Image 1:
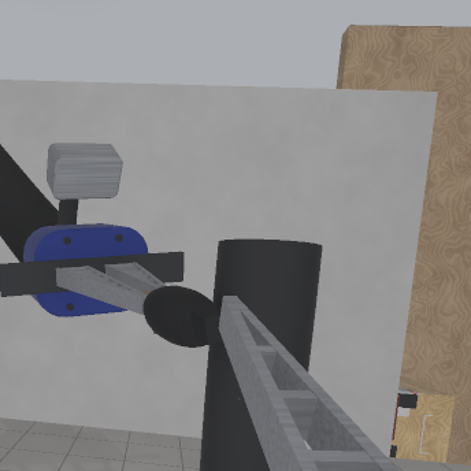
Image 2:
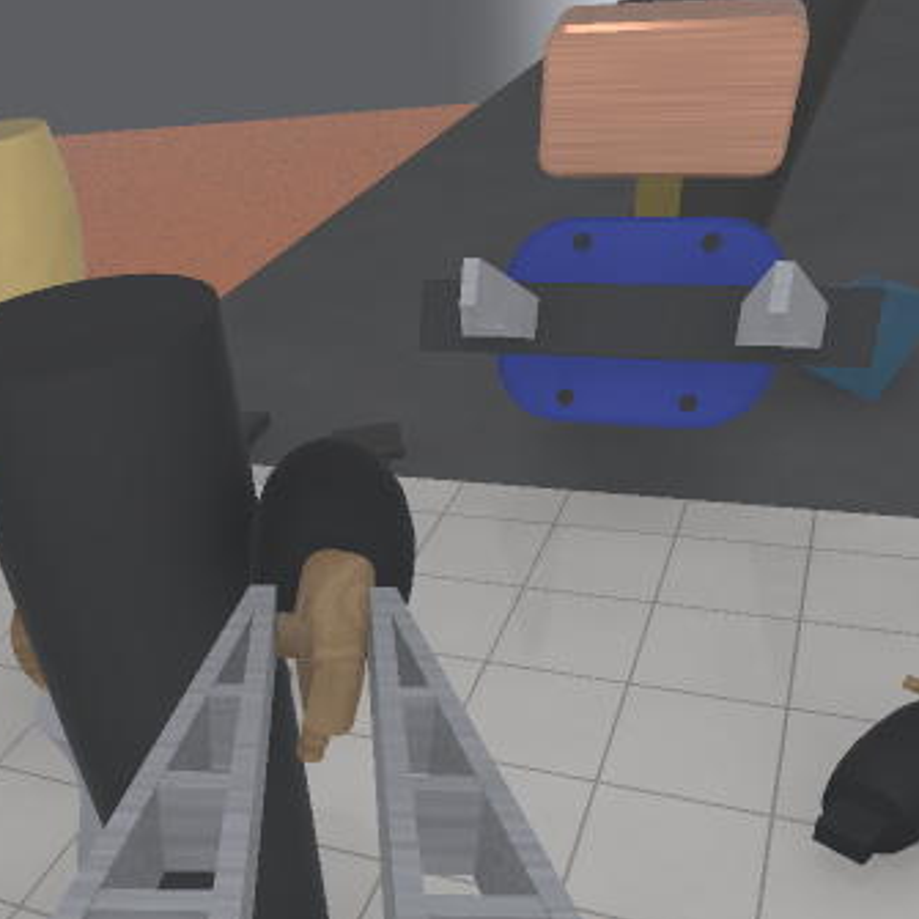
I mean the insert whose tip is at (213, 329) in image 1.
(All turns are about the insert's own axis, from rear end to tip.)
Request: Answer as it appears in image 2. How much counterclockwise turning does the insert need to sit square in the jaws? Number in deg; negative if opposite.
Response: 10
